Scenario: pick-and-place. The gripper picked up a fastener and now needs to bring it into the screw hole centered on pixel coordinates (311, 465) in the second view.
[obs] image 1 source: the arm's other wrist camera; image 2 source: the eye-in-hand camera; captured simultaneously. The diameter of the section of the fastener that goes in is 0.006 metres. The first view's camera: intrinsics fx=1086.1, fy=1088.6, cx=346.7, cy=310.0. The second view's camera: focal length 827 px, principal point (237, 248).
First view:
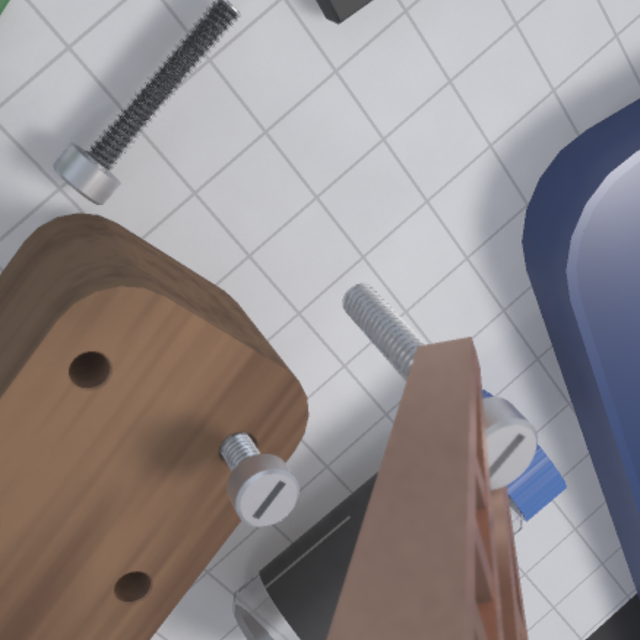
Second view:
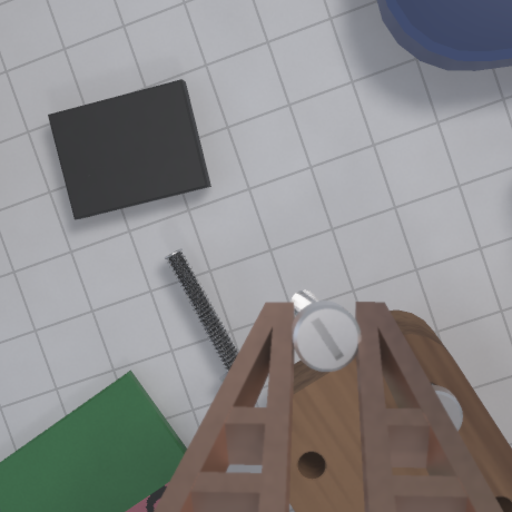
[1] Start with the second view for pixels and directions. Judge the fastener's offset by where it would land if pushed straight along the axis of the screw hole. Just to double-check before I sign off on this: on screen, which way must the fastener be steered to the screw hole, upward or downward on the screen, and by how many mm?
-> Downward, 42.6 mm
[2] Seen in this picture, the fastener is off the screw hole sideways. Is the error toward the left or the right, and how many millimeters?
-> Toward the left, 1.7 mm
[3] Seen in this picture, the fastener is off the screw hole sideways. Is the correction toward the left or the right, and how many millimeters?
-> Toward the right, 1.7 mm
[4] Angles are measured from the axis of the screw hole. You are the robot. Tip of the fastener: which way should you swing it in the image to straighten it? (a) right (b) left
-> a
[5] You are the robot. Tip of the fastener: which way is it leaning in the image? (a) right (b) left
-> b
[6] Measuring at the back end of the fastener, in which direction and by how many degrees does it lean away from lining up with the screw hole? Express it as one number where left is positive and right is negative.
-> -6.5°
